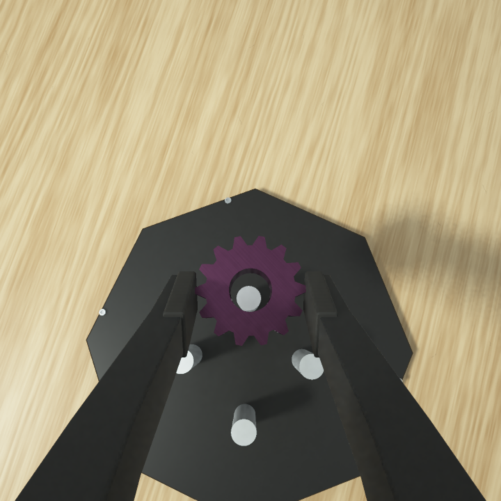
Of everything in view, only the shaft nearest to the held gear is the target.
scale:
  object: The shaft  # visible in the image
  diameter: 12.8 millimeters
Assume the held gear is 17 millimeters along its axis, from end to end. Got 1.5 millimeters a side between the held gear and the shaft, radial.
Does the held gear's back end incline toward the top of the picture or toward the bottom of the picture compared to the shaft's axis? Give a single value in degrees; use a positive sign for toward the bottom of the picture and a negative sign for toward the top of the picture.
0

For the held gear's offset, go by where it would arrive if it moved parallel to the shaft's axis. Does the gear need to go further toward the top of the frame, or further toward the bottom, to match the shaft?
Further toward the top

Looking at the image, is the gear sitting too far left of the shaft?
No

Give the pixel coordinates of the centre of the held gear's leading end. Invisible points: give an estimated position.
[250, 292]

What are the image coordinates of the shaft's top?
[248, 298]

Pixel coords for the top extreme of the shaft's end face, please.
[248, 286]

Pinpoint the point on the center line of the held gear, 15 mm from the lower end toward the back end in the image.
[250, 290]

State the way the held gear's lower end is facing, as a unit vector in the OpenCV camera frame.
[0.00, 0.15, 0.99]

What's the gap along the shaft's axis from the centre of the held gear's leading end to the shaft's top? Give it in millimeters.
Can't tell exactly from nearly end-on: probably 50 to 75 mm. A side view would help.

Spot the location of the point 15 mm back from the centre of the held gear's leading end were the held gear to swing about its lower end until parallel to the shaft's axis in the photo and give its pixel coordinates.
[250, 290]

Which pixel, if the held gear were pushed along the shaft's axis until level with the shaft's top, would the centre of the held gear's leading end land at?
[250, 300]
